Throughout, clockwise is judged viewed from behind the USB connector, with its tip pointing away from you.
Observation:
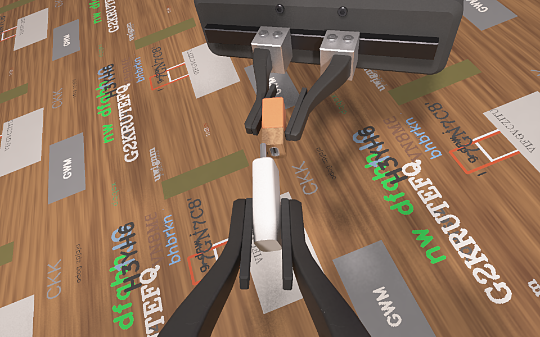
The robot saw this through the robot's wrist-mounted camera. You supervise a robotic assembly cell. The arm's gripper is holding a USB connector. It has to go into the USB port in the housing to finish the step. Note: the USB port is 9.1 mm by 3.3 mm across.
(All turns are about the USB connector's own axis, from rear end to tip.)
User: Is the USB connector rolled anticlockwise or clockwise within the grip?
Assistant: anticlockwise
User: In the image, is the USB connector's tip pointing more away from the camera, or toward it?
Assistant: away
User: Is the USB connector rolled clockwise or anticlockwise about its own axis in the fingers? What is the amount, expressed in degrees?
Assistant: 16° anticlockwise
